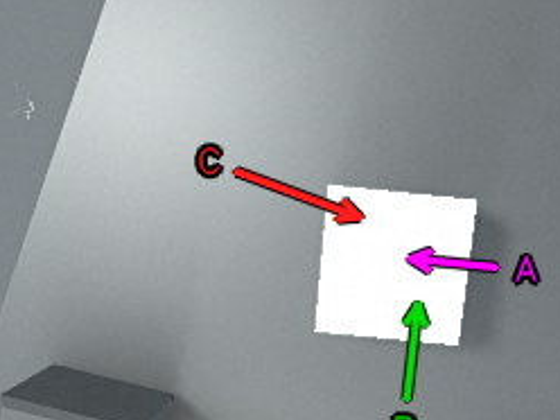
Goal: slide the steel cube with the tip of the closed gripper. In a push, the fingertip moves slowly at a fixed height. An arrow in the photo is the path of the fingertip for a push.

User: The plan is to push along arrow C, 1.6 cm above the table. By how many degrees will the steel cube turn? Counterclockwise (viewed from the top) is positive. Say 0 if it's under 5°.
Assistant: -13
